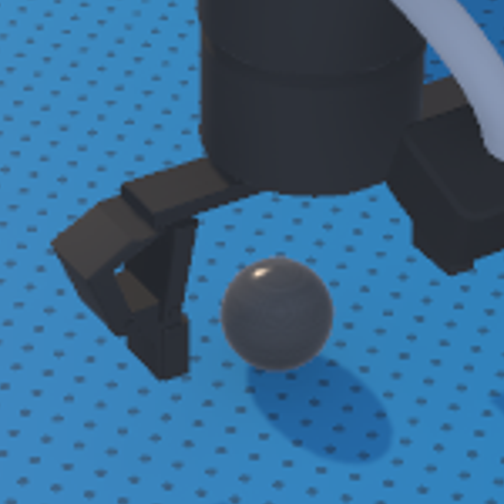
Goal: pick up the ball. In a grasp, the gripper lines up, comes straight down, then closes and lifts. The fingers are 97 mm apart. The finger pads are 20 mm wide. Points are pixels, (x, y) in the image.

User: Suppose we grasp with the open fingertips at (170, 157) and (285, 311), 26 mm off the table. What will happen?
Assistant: A finger hits the ball on the way in.
